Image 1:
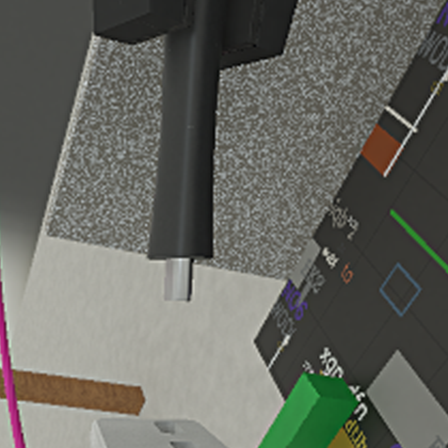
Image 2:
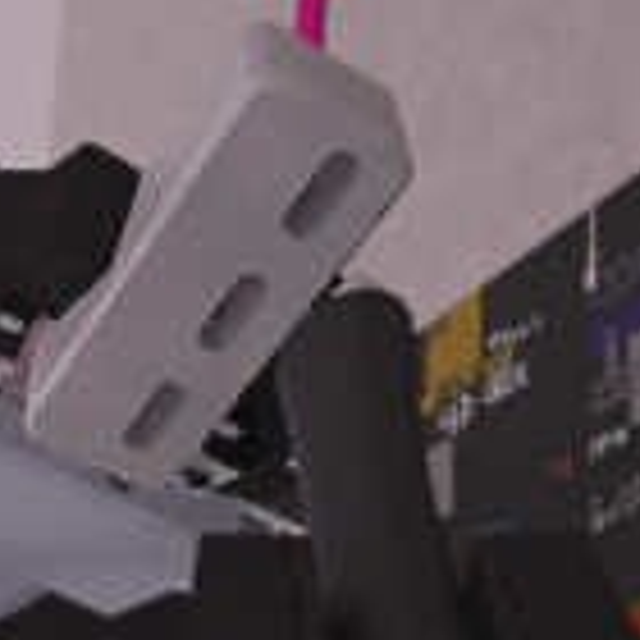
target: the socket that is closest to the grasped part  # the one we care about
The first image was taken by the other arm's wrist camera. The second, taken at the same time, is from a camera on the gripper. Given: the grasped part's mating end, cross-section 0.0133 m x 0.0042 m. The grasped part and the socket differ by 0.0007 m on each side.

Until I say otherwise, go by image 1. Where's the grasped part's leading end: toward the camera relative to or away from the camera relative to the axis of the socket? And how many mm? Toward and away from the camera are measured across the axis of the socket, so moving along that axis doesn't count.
0 mm
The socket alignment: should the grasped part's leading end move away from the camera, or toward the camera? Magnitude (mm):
0 mm
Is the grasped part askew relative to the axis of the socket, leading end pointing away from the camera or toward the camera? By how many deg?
0°
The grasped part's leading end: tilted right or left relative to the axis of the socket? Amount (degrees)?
0°
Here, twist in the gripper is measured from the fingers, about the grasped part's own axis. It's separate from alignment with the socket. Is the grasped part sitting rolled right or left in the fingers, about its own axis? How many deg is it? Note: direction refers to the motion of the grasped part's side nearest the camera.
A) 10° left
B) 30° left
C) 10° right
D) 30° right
B
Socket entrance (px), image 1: [168, 427]
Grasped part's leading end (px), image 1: [176, 300]
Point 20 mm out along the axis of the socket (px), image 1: [173, 340]
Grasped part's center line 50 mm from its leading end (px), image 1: [192, 51]
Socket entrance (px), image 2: [320, 196]
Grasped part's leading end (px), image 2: [337, 312]
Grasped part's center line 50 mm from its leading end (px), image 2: [382, 595]
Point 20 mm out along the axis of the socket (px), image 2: [332, 272]
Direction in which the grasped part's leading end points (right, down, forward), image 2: [0.05, -0.63, 0.77]
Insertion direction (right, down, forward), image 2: [0.05, -0.63, 0.77]
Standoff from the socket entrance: 29 mm
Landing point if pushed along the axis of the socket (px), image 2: [319, 198]
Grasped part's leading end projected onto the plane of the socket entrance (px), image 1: [168, 427]
